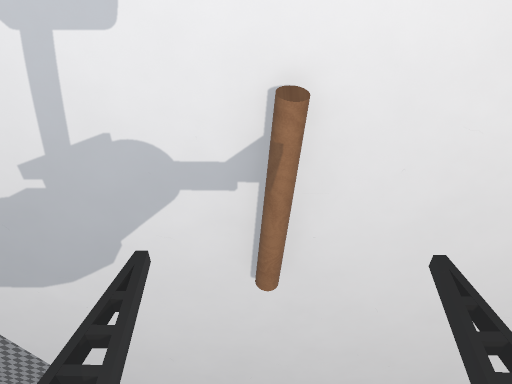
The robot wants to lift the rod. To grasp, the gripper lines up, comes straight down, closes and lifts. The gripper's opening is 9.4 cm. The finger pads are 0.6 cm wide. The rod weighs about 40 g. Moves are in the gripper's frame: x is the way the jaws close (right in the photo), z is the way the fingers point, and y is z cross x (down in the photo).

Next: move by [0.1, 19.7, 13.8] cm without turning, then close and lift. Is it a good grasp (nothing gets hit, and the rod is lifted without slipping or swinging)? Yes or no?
Yes

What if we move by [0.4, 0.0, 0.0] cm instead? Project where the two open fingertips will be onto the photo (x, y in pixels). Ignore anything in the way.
[162, 256] and [443, 260]

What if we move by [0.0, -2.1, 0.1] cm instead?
[138, 209] and [449, 214]

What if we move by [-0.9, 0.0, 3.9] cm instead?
[147, 182] and [379, 185]

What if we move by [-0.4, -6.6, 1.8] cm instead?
[106, 40] and [464, 43]

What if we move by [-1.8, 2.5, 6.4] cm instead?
[148, 189] and [339, 191]

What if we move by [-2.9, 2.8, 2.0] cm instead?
[100, 263] and [326, 266]

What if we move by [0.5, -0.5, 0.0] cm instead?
[161, 245] and [450, 250]

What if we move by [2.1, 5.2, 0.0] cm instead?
[220, 338] and [446, 342]
